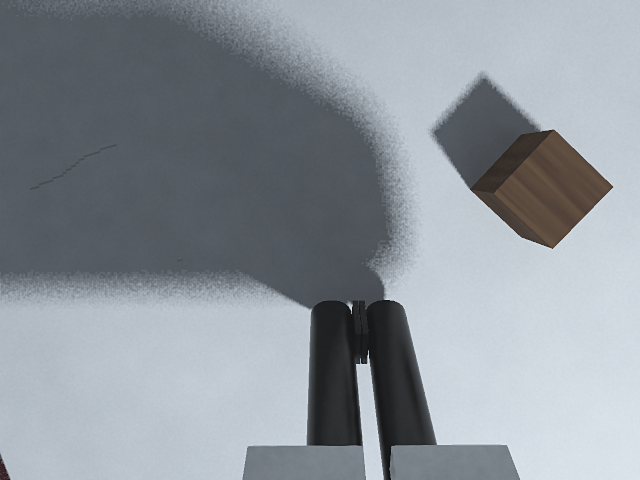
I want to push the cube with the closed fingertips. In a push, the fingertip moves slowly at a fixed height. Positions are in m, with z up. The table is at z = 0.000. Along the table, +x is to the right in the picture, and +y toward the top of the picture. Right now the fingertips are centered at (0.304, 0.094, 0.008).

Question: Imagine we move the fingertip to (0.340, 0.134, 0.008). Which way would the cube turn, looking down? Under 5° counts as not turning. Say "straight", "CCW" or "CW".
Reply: CW
